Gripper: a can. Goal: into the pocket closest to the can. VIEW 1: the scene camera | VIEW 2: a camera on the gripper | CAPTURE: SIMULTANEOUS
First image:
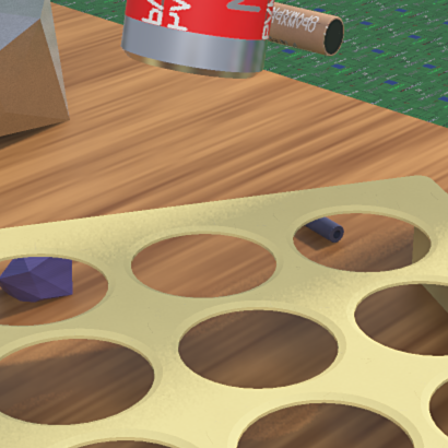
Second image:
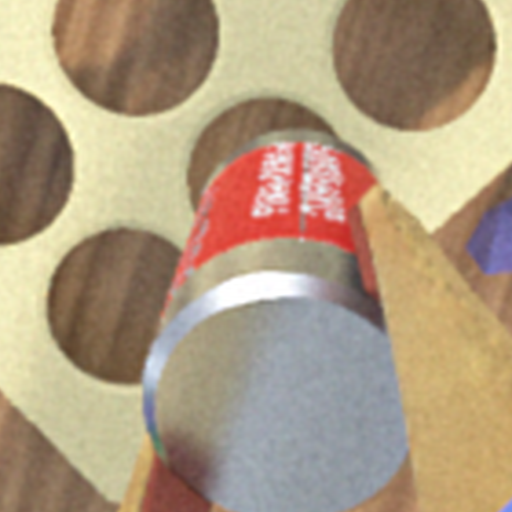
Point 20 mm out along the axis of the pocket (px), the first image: (203, 194)
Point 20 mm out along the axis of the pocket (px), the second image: (269, 185)
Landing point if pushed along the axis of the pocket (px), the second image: (290, 199)
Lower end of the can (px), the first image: (191, 64)

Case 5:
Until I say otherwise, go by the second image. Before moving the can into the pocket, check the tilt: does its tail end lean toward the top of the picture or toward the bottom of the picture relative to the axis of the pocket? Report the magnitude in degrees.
Down, 15°
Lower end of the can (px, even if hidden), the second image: (297, 222)

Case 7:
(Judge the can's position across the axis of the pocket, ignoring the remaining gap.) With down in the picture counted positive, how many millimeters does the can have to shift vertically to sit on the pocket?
-4.8 mm

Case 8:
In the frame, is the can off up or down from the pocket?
down
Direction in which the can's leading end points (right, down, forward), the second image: [0.03, -0.38, 0.92]
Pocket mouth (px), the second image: (268, 180)
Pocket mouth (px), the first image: (204, 260)
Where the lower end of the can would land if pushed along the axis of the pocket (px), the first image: (194, 249)

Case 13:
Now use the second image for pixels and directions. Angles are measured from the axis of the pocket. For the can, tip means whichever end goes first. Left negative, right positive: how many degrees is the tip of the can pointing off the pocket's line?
3°

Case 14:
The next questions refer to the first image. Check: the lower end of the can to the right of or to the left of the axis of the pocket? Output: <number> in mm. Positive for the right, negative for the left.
-2.8

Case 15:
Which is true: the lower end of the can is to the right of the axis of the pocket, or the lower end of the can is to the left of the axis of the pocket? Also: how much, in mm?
Left, 2.8 mm

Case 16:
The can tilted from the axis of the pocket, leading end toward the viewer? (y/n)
Yes

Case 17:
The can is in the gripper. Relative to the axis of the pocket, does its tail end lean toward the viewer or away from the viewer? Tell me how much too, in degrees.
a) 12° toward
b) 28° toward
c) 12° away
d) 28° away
c
